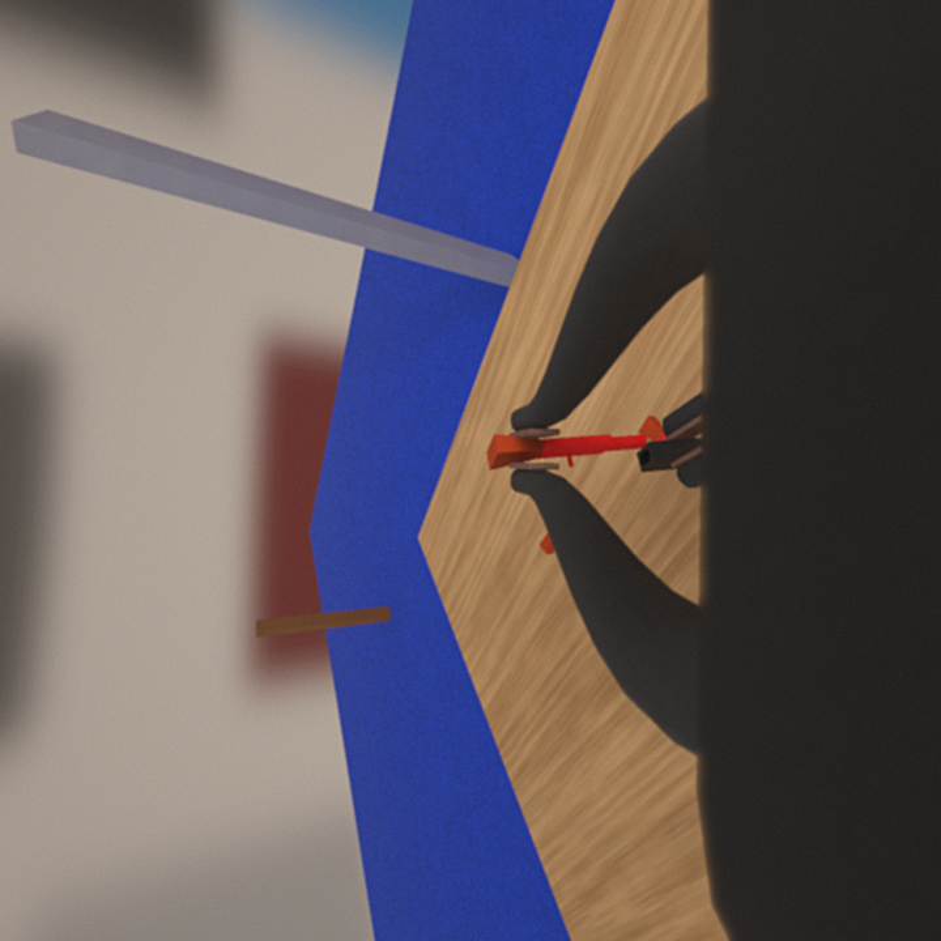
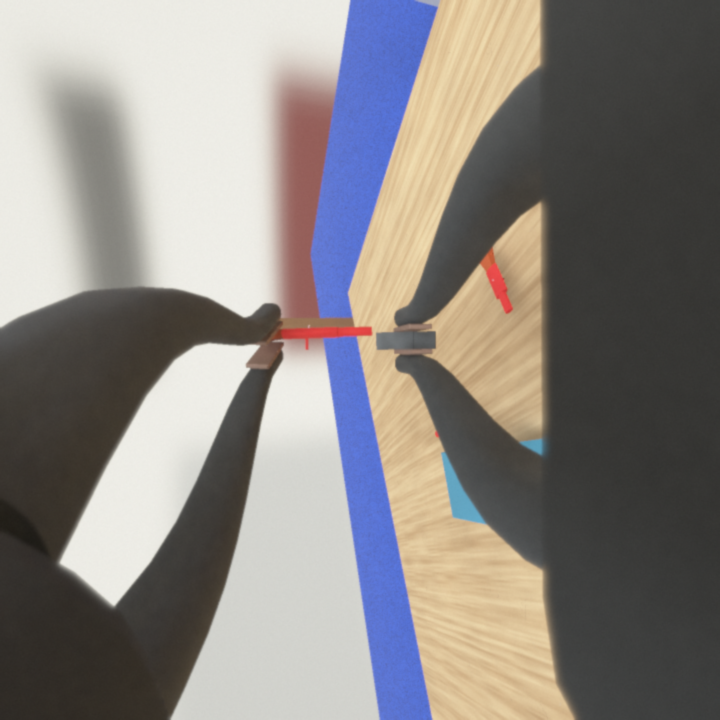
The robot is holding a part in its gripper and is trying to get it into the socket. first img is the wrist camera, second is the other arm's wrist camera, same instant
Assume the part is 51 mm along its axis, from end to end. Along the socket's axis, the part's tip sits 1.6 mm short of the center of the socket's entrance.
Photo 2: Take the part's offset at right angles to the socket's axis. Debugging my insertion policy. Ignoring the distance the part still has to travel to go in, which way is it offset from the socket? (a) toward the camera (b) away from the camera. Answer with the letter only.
a
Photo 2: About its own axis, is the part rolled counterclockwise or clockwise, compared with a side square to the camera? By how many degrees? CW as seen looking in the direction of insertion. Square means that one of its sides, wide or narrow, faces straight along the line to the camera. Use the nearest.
Unclear from this view: somewhere between 0° and 31° counterclockwise. I'd look again from closer, or from another side.
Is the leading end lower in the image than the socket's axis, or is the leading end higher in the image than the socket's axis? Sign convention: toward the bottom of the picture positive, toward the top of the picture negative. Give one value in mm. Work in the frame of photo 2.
-4
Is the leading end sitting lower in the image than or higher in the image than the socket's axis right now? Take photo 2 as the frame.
higher
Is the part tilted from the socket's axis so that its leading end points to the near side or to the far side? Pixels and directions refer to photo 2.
far side
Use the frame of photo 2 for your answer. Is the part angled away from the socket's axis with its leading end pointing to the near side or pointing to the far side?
far side
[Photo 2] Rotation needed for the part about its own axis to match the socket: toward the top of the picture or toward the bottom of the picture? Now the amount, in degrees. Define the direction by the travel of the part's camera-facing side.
Can't tell exactly from this view: somewhere between 22° up and 7° down. A closer look or another angle would help.
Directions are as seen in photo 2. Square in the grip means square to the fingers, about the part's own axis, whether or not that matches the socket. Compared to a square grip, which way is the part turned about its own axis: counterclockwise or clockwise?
counterclockwise
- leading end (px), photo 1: (642, 441)
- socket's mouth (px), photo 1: (645, 457)
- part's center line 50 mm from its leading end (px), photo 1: (496, 452)
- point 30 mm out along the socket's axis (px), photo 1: (559, 465)
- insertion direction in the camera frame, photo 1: [0.98, -0.09, 0.15]
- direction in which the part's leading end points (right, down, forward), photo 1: [0.97, -0.08, 0.21]
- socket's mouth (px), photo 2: (376, 341)
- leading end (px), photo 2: (372, 331)
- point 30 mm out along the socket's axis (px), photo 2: (306, 342)
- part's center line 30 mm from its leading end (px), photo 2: (298, 333)
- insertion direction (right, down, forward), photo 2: [1.00, -0.02, -0.07]
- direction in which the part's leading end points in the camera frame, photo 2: [1.00, -0.03, -0.01]
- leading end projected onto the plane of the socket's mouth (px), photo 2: (376, 330)
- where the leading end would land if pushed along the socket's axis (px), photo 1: (646, 441)
